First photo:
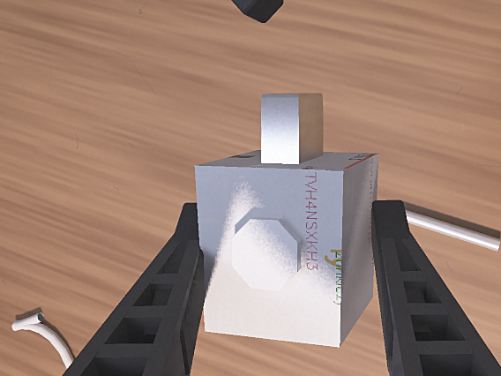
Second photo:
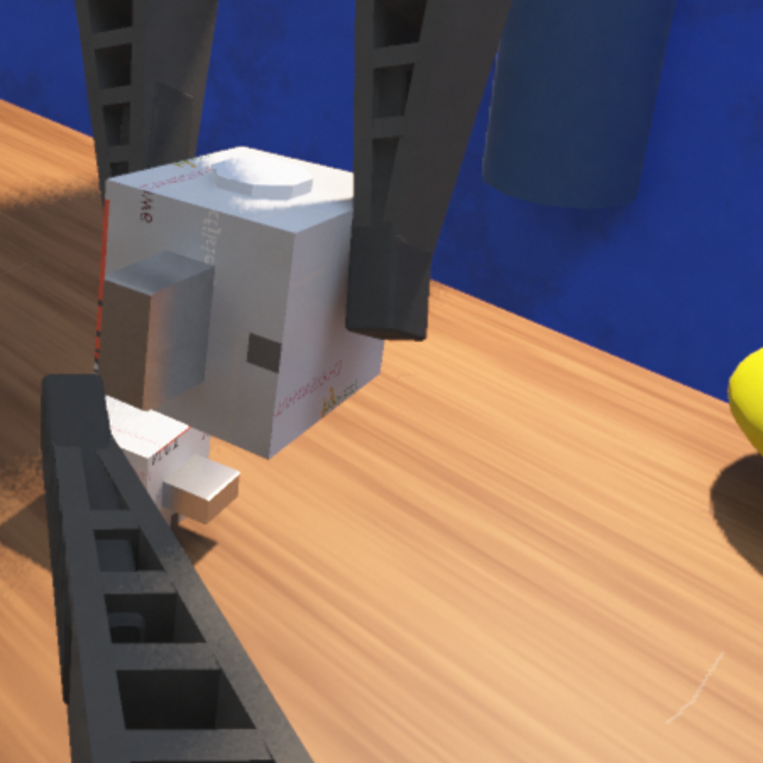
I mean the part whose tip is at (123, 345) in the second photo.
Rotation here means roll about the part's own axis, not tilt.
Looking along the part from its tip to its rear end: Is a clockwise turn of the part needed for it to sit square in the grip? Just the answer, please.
No
